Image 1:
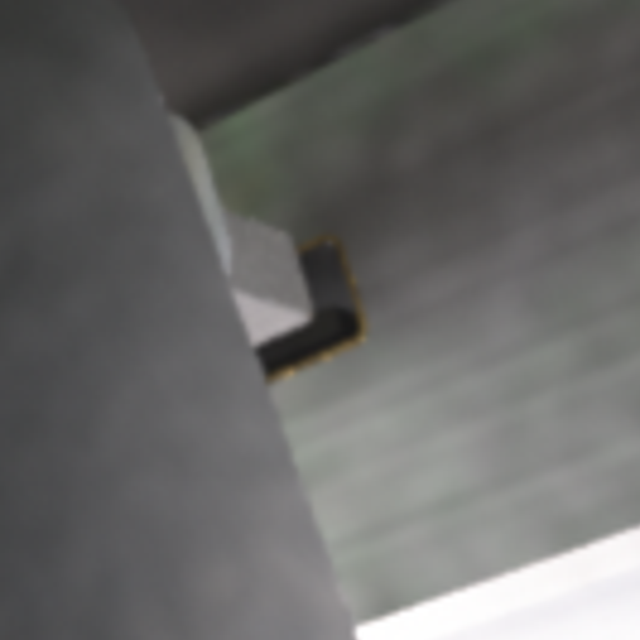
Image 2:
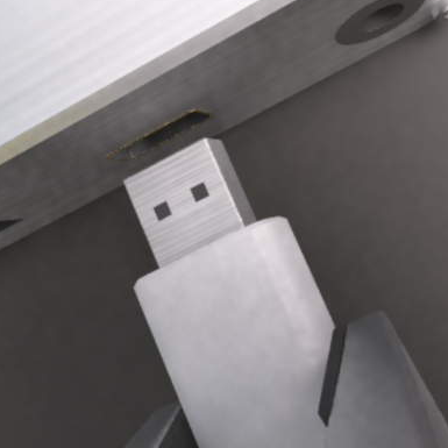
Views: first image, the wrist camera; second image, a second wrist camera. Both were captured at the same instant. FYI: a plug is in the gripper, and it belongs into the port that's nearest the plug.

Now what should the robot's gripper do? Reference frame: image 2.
It's lined up and straight, so guide it straight in.

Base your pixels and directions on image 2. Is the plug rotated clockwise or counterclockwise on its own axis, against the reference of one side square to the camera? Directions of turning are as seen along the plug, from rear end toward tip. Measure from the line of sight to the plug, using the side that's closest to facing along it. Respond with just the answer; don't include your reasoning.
counterclockwise
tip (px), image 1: [204, 321]
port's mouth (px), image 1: [244, 333]
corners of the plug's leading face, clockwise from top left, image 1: [98, 323], [291, 231], [317, 318], [119, 407]
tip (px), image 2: [172, 159]
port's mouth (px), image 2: [160, 136]
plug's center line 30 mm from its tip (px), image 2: [270, 387]
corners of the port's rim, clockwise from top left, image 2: [105, 157], [193, 110], [213, 115], [131, 159]
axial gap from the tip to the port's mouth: 3.3 mm
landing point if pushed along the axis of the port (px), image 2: [162, 135]
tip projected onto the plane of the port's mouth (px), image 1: [241, 332]

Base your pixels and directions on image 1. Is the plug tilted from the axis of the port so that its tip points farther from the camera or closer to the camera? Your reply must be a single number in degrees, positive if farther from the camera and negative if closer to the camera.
0
